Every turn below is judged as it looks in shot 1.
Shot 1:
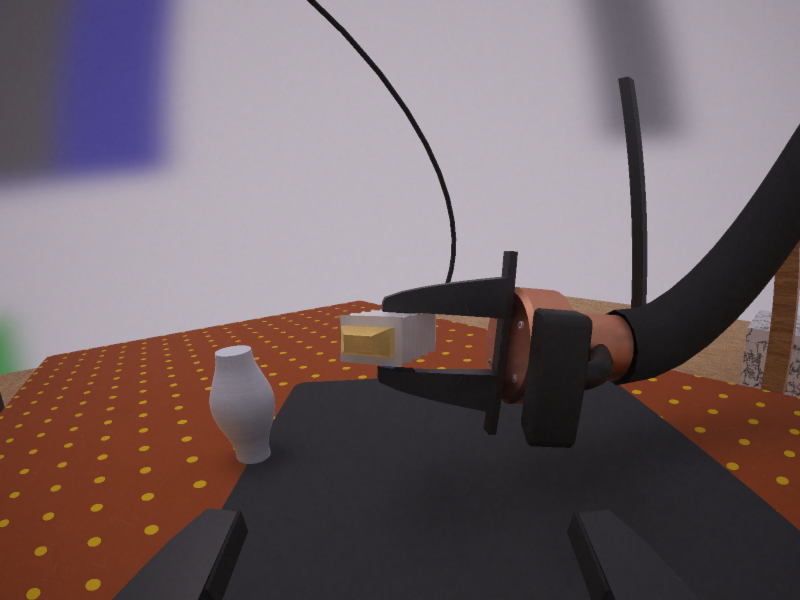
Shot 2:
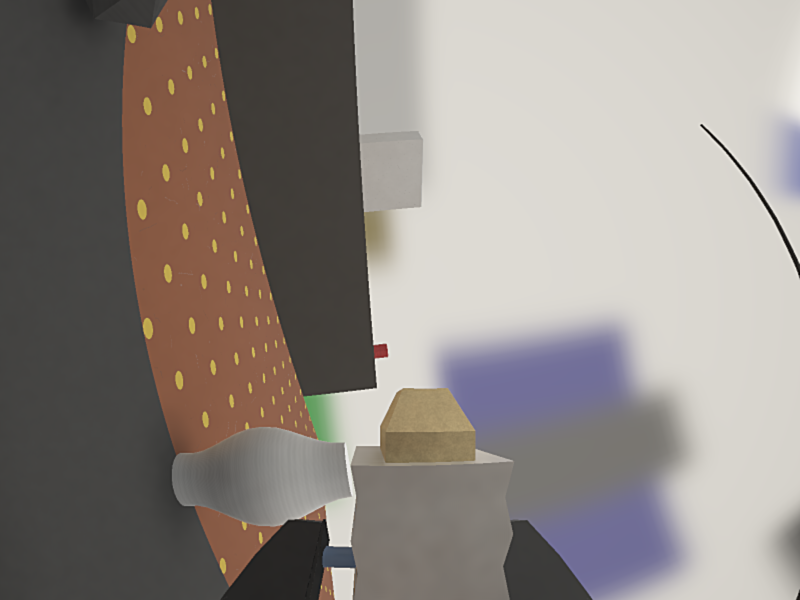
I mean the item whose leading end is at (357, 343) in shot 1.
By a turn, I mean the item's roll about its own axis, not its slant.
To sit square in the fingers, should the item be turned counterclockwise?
no
